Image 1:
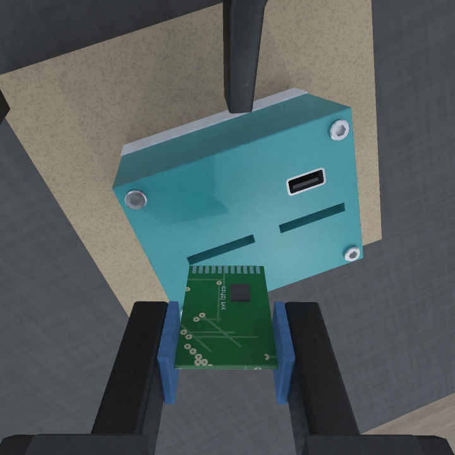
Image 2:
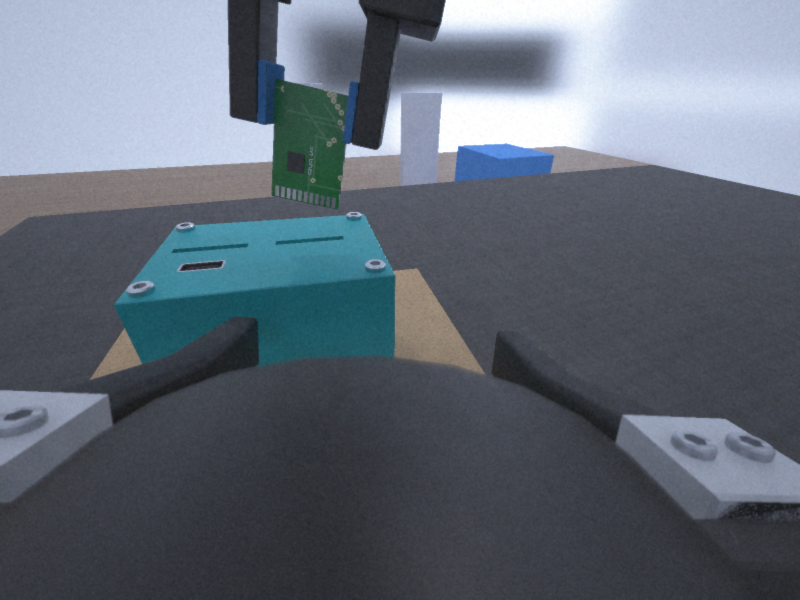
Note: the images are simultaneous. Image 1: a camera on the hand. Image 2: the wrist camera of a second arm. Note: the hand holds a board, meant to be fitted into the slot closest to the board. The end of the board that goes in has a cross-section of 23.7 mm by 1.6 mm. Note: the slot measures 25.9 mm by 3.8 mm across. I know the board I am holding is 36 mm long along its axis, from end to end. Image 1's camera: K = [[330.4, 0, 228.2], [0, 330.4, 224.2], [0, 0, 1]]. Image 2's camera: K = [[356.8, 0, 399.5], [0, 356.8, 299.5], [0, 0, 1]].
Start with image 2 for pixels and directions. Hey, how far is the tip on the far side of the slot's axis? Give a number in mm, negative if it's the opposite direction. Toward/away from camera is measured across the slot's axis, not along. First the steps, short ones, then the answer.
Image 2: tip at [305, 202], slot at [310, 240]
Image 1: tip at [226, 267], slot at [221, 249]
Let g be the gap along the axis, d the offset away from image 2's camera, and s the offset to the right in image 2
s ≈ -0.1 mm
In image 2 it looks 13.5 mm out along the axis: 0.93 g + 0.37 d = 13.5
In image 1 it looks 5.9 mm out along the axis: 0.56 g + 0.83 d + 0.03 s = 5.9
Solving: g = 16.0 mm, d = -3.7 mm
=> -3.7

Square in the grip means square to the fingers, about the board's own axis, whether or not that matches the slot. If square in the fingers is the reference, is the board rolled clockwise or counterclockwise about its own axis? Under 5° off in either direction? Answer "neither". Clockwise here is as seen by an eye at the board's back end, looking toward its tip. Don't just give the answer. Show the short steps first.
Across its tip, its midline runs from [272, 195] to [338, 209]
Square in the fingers, that would run from [272, 195] to [338, 209]
So it's rolled about 0°
=> neither

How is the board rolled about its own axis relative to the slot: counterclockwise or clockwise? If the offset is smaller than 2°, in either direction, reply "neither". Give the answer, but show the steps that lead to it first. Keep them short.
Across its tip, its midline runs from [272, 195] to [338, 209]
Matched to the slot, that would run from [270, 197] to [338, 206]
So it's rolled about 16° clockwise
=> Clockwise
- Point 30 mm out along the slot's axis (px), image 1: [238, 304]
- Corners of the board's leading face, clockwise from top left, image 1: [189, 265], [263, 265], [263, 269], [189, 269]
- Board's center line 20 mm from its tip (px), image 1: [226, 314]
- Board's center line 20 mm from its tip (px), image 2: [310, 143]
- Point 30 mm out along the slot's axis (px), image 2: [300, 159]
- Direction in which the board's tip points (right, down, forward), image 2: [-0.20, 0.86, 0.47]
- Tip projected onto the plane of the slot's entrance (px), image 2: [310, 243]
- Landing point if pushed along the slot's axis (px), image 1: [218, 241]

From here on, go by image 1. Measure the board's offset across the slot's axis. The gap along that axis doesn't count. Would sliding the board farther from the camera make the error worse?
No
